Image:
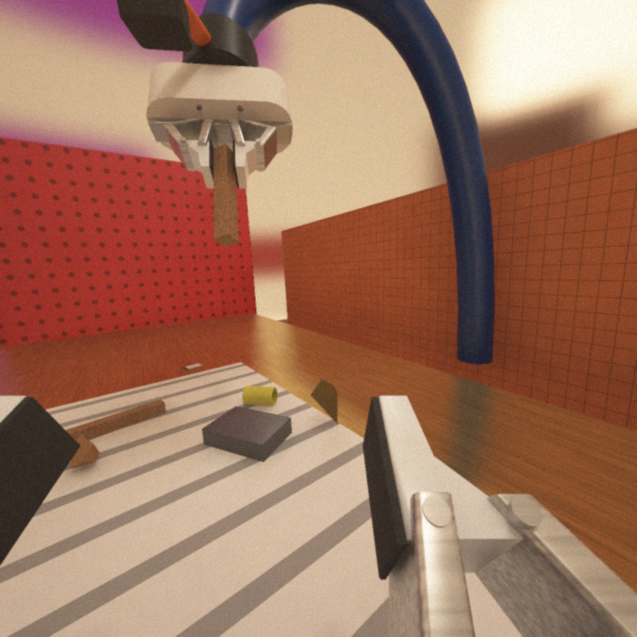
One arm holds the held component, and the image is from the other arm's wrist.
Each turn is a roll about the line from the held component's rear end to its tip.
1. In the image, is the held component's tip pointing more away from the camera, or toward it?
Toward
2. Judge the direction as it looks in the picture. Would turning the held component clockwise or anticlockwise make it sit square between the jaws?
Clockwise
